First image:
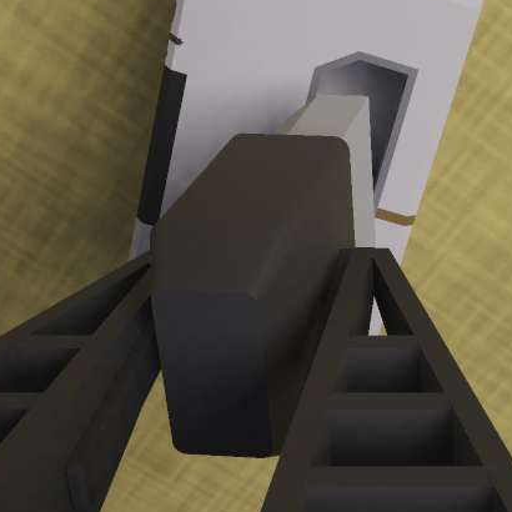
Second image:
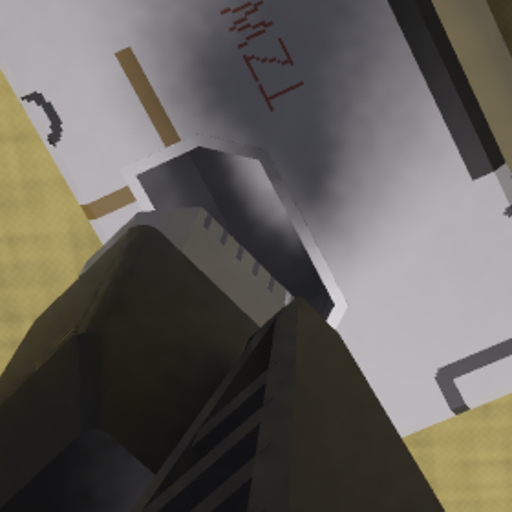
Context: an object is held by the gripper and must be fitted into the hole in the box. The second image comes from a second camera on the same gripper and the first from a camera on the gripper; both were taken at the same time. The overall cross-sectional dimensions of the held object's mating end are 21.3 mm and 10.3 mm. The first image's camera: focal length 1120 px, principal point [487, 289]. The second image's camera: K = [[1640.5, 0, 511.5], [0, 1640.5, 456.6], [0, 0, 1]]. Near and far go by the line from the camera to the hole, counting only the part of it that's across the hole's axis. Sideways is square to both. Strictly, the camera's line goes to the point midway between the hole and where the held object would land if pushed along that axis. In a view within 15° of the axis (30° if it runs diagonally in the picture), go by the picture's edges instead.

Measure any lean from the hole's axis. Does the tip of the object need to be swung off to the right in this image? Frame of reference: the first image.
No.

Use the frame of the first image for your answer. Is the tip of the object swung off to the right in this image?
Yes.

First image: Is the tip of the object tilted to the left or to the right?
The tip is tilted to the right.

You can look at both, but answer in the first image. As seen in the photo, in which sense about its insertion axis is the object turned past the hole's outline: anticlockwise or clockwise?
anticlockwise

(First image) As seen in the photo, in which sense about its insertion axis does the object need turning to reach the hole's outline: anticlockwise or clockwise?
clockwise
